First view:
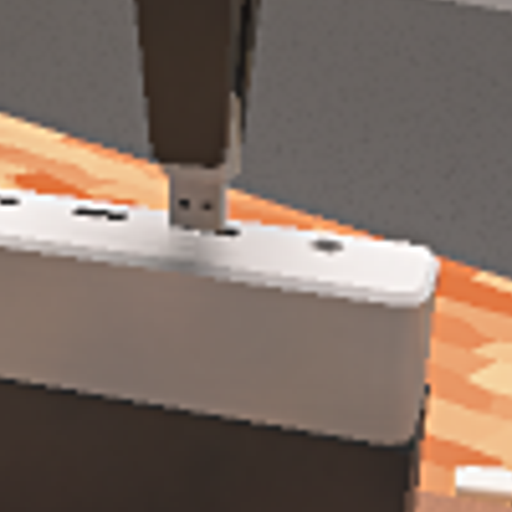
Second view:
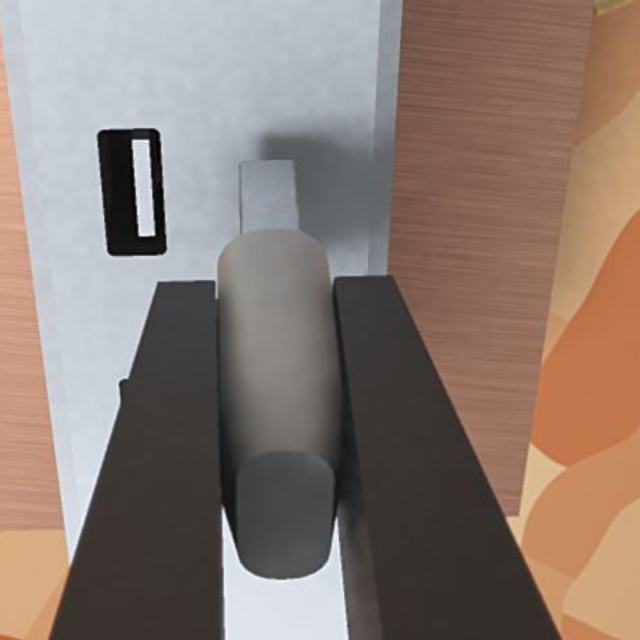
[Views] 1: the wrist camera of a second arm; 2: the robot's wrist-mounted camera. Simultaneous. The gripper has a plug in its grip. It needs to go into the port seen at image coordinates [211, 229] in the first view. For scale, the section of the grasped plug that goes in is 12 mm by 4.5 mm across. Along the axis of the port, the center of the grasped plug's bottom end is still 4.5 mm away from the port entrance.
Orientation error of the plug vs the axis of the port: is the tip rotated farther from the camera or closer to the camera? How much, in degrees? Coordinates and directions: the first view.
Closer, 1 deg
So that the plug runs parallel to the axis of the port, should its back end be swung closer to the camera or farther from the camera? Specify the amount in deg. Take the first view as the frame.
Closer, 1 deg
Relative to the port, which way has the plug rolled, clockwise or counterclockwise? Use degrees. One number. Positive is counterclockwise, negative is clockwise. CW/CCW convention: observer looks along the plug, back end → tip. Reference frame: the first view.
0
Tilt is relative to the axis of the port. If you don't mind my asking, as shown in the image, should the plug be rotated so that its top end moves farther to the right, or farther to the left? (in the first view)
Its top end should move 2° farther to the right.
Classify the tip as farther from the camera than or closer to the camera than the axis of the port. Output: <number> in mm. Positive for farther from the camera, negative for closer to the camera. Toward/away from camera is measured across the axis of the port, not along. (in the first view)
-10.9
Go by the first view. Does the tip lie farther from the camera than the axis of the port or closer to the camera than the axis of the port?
Closer
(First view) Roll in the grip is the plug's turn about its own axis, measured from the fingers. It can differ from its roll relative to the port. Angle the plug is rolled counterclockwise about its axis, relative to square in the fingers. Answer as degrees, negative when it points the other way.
0
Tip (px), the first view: (198, 227)
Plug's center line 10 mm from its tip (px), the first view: (198, 183)
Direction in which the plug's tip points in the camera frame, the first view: [-0.01, 0.95, 0.32]
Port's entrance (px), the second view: (132, 194)
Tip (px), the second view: (266, 219)
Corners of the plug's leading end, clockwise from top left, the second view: (238, 159), (295, 157), (293, 276), (240, 277)
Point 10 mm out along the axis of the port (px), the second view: (129, 262)
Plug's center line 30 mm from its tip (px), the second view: (282, 480)
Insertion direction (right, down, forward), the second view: [-0.02, -0.64, 0.77]
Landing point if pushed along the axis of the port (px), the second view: (264, 190)
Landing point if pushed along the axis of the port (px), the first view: (197, 246)
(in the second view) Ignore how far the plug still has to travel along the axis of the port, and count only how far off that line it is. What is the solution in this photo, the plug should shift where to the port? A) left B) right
A
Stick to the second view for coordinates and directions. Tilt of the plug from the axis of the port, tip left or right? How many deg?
0 deg
